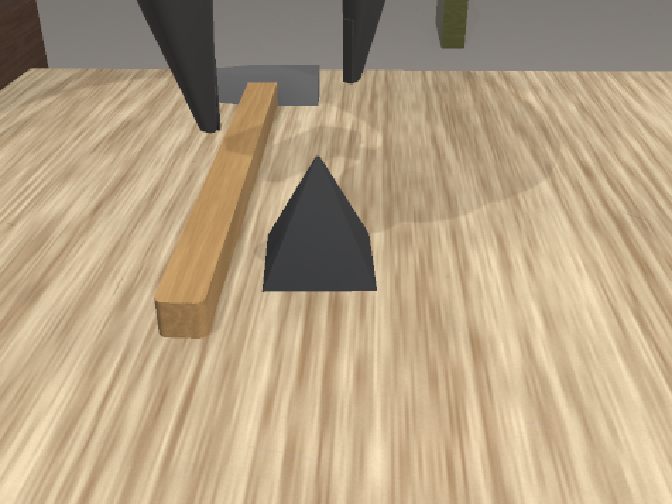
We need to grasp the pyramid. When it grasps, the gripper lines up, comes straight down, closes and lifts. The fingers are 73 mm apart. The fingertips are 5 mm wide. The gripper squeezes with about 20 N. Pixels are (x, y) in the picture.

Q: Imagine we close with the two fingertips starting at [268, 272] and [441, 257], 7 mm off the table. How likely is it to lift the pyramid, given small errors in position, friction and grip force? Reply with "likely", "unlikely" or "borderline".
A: borderline
